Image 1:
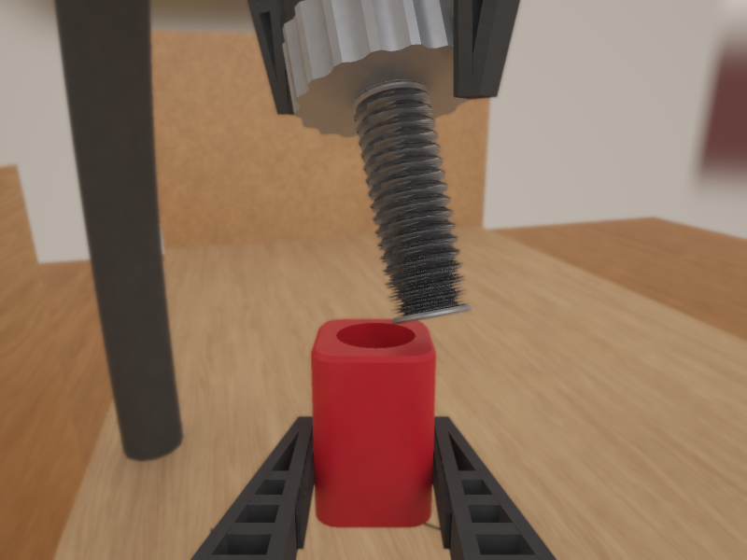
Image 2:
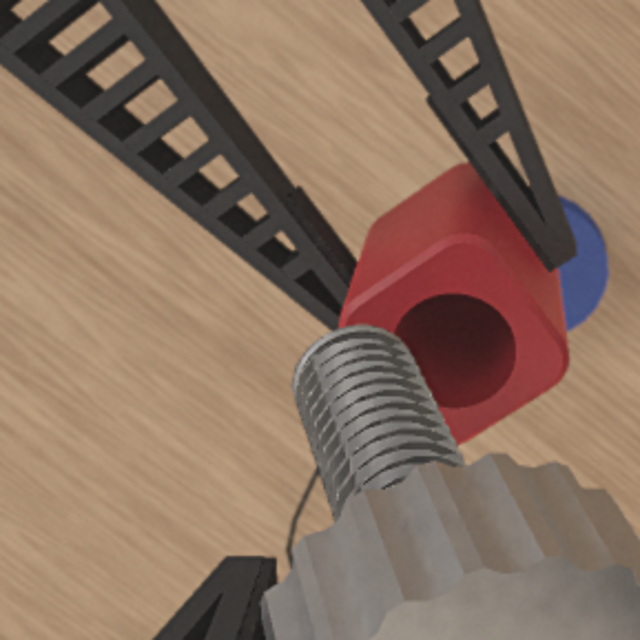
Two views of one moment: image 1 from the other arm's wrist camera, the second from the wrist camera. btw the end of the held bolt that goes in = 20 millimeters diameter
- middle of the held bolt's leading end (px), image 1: [431, 317]
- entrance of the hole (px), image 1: [375, 334]
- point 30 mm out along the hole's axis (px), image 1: [375, 217]
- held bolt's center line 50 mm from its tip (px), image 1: [394, 117]
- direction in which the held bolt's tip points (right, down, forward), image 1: [0.18, 0.98, -0.09]
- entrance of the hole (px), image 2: [453, 351]
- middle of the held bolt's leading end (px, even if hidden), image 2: [353, 376]
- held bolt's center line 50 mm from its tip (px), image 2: [441, 591]
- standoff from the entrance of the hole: 6.9 mm
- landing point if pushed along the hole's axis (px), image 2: [357, 358]
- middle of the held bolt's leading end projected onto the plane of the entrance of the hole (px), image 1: [431, 345]
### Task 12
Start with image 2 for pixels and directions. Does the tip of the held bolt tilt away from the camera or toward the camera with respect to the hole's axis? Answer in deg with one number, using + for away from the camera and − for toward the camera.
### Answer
-5
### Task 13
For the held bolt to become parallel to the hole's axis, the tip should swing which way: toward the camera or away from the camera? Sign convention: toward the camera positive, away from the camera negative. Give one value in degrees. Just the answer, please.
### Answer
-5
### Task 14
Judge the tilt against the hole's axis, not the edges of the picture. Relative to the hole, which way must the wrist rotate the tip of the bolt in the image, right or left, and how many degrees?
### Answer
Right, 20 degrees
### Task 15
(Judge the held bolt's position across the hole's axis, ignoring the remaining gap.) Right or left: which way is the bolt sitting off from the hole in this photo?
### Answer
left
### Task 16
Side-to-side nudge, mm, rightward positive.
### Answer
15.0 mm
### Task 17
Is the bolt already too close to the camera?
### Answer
No
